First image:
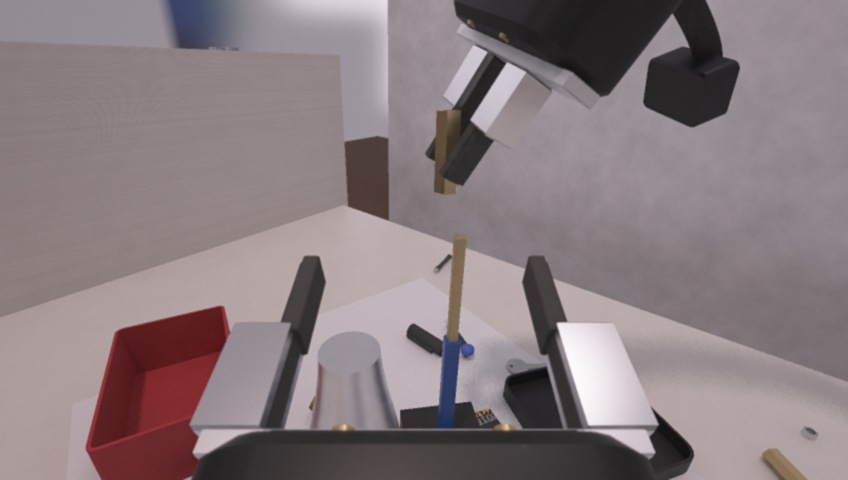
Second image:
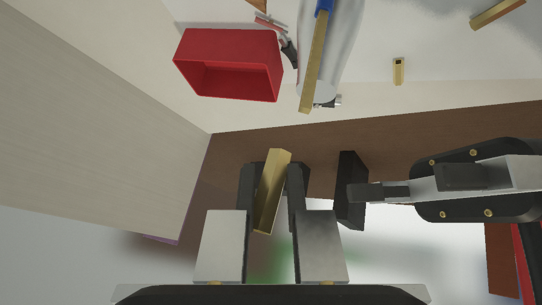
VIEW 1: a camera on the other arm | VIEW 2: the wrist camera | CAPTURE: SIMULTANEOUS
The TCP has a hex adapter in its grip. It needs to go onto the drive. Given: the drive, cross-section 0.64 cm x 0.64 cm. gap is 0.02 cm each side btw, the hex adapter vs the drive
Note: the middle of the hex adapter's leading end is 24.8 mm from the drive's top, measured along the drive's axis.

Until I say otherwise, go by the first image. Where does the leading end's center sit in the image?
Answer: (445, 192)
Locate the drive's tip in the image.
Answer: (460, 236)
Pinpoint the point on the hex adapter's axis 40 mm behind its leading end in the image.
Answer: (448, 117)
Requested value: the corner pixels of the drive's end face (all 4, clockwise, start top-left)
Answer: (453, 234), (464, 234), (466, 238), (456, 239)
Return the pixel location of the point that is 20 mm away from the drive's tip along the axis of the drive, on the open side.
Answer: (462, 204)
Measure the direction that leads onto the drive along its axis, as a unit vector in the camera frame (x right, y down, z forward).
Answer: [-0.03, 0.90, 0.43]
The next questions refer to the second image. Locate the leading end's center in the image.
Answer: (280, 152)
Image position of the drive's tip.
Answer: (304, 110)
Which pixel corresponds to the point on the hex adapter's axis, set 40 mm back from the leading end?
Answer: (260, 224)
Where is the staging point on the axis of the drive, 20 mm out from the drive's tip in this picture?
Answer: (298, 142)
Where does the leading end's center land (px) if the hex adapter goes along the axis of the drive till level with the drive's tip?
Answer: (289, 114)
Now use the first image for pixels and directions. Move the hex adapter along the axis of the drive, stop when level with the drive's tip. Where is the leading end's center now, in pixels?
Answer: (443, 232)
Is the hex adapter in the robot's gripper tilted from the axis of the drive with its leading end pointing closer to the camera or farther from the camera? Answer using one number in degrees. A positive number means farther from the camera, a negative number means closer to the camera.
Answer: -3
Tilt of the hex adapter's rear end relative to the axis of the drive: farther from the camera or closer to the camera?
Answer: farther
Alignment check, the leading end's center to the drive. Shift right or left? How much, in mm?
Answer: right, 10.1 mm
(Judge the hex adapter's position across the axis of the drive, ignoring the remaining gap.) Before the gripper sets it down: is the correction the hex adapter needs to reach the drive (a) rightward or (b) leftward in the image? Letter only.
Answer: a
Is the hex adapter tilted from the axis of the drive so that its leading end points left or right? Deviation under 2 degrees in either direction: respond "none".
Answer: none
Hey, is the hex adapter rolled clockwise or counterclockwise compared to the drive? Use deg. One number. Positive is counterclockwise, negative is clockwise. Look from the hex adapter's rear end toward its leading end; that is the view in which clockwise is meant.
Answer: 11
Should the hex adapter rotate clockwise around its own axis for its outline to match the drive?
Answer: yes
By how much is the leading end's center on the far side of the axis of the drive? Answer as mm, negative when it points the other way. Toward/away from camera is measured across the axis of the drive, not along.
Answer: 4.7
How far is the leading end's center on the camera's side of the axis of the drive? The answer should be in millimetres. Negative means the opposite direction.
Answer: -4.7
